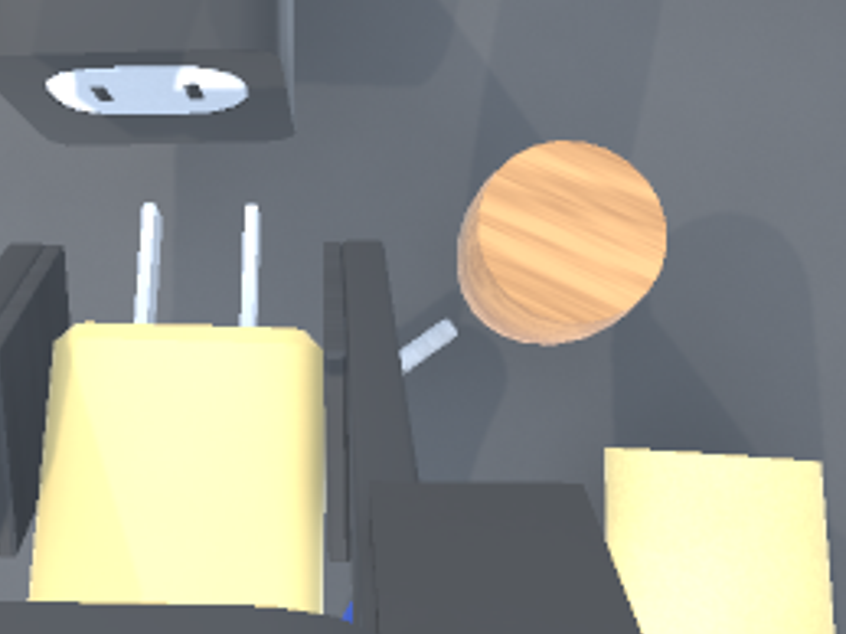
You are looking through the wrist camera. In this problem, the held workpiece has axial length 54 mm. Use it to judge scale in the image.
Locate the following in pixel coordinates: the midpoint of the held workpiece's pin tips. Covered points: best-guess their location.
[202, 209]
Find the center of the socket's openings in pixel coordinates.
[147, 93]
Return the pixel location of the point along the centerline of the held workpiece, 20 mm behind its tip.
[194, 370]
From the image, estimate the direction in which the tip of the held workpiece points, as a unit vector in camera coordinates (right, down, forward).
[0.04, -0.93, 0.37]
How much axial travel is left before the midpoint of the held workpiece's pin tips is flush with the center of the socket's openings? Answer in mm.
17.5 mm
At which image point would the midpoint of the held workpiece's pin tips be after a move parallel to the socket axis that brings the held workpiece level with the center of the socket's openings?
[204, 77]
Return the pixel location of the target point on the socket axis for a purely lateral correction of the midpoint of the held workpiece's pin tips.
[144, 219]
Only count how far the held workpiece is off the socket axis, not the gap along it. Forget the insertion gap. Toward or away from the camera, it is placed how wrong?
Too much toward the camera
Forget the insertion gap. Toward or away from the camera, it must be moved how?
Away from the camera
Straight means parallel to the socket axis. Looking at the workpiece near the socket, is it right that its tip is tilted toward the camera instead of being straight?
No
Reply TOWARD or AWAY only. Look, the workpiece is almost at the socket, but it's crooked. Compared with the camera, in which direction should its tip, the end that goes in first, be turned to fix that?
TOWARD
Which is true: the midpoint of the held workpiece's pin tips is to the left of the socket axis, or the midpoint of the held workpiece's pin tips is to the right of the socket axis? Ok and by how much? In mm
7.5 mm right
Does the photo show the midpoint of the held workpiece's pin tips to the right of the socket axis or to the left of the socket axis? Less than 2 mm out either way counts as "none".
Right
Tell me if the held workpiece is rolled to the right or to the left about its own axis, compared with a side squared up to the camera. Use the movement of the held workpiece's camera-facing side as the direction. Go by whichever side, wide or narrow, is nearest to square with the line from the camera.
Left
